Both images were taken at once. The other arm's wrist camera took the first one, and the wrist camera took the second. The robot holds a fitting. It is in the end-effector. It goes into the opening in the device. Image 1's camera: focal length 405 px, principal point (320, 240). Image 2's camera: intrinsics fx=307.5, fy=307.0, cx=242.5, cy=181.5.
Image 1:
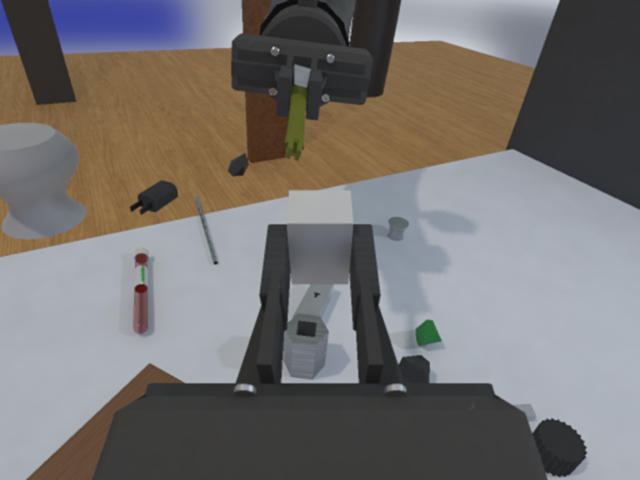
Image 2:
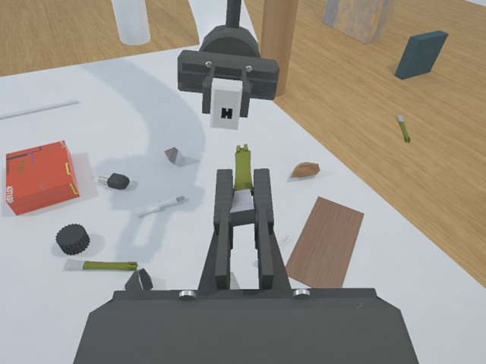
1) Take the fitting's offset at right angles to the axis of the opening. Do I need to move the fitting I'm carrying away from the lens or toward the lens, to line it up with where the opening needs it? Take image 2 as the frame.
I need to move it toward the lens.
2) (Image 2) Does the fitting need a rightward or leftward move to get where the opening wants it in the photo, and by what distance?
Leftward, 10.4 mm
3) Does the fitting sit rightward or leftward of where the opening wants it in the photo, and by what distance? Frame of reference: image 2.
Rightward, 10.4 mm
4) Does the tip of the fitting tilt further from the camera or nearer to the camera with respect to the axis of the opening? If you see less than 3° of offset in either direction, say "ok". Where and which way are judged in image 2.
Further
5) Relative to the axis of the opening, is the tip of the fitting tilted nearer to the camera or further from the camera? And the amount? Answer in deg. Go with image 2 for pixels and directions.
Further, 6°
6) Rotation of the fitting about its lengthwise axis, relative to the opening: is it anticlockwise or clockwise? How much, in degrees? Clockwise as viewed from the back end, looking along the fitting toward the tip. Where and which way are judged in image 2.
Anticlockwise, 17°
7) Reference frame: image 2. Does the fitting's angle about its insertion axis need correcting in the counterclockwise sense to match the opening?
No.
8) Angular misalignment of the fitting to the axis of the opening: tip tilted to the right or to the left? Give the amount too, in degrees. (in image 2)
Right, 1°
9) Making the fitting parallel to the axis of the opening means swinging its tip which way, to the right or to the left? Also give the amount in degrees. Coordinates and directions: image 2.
Left, 1°
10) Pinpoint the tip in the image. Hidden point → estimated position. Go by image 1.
(293, 154)
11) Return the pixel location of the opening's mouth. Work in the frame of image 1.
(316, 224)
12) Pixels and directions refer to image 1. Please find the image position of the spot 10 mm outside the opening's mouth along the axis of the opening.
(316, 206)
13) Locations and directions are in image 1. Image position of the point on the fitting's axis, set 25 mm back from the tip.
(296, 120)
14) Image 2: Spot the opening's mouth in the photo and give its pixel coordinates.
(226, 113)
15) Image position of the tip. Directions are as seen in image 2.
(242, 149)
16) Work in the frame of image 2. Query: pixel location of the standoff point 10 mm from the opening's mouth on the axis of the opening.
(226, 119)
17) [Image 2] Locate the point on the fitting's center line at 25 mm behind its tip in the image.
(243, 168)
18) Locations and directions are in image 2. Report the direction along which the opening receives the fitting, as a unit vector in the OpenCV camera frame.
[-0.02, -0.56, 0.83]
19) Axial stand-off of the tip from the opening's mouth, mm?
46.8 mm
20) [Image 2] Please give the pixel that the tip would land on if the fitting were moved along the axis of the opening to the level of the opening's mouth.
(241, 117)
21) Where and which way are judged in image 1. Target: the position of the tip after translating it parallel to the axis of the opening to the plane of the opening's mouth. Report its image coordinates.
(288, 228)
